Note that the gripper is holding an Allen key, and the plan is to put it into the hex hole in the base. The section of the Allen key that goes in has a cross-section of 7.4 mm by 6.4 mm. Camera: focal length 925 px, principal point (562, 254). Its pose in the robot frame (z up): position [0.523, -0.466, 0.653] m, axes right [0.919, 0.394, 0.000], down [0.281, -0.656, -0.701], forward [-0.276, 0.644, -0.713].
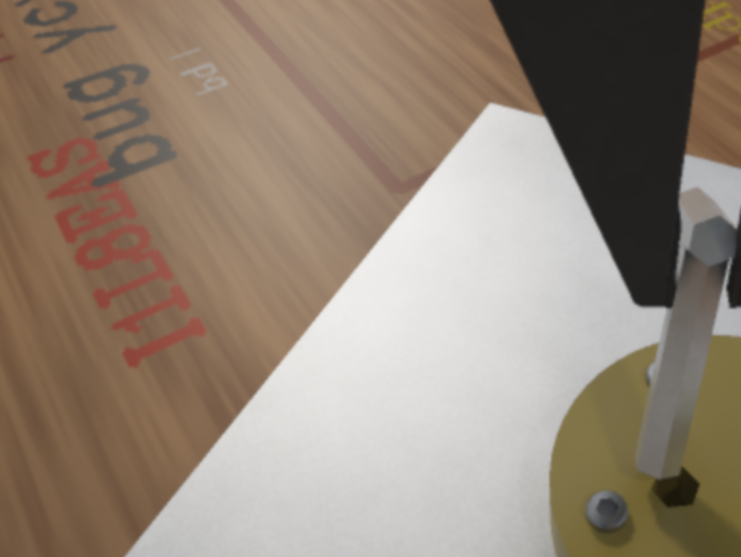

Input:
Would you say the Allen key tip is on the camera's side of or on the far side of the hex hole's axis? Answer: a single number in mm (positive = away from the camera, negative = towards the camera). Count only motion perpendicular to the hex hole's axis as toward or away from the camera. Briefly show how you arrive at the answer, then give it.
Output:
Leading end at (655, 468), hex hole at (675, 486)
Gap along the axis ≈ 3.2 mm
Pushed straight in, it lands at (654, 479)
Its miss has a component of 3.4 px away from the camera
Scale that way ≈ 5.73 px/mm
Offset = 3.4 / 5.73 = 0.6 mm
Final answer: 0.6
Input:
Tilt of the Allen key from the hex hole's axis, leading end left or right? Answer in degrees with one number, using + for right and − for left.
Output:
-4
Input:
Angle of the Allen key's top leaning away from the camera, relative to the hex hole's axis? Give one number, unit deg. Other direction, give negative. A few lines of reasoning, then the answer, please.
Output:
If it were straight, the Allen key would be seen about 32° from end-on
It's seen about 62° from end-on
Its top leans 62 - 32 = 30° away from the camera, so its leading end points towards the camera
Final answer: 30
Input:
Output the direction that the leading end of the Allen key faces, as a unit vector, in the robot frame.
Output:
[0.03, -0.50, -0.87]
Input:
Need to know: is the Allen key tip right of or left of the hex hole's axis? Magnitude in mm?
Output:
3.3 mm left
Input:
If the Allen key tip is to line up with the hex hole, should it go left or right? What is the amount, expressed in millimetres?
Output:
3.3 mm right
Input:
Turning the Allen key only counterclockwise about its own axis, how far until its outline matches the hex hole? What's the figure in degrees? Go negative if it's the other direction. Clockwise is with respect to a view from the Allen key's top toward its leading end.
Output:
-23
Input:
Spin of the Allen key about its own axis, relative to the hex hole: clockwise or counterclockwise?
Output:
counterclockwise
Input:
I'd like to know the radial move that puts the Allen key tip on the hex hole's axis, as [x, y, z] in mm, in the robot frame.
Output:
[3.4, 0.1, 0.0]
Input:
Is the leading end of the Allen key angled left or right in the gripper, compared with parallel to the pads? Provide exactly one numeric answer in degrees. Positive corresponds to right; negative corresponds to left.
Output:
-10
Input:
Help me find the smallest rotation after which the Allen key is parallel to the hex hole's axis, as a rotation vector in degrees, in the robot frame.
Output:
[30, 2, 0]
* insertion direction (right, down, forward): [0.00, 0.70, 0.71]
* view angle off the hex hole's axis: 31°
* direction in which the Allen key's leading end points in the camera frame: [-0.17, 0.94, 0.29]
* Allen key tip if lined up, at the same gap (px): (677, 475)
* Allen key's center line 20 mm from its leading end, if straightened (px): (666, 389)
